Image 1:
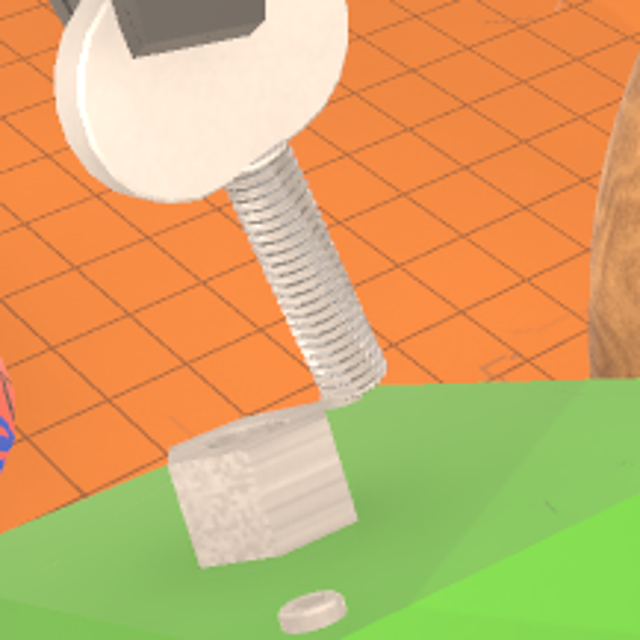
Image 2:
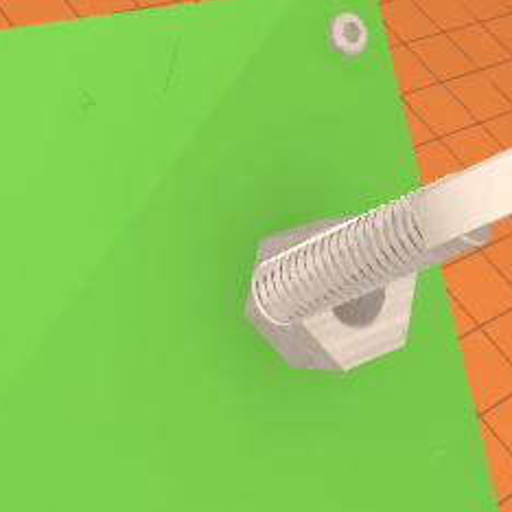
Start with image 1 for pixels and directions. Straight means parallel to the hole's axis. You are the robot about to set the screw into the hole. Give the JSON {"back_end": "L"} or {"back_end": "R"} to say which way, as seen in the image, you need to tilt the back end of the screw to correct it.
{"back_end": "R"}

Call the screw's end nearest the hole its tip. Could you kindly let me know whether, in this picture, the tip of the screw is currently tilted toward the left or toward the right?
The tip is tilted toward the right.

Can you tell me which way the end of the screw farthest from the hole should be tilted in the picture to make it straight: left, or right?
Right

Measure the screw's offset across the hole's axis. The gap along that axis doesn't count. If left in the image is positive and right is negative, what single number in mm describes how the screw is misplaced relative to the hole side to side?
-9.4 mm

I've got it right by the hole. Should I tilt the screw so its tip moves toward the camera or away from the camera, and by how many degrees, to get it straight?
Tip toward the camera, 19°

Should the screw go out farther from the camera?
No

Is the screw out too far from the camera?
Yes

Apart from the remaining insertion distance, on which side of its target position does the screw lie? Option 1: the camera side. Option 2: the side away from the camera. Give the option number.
2
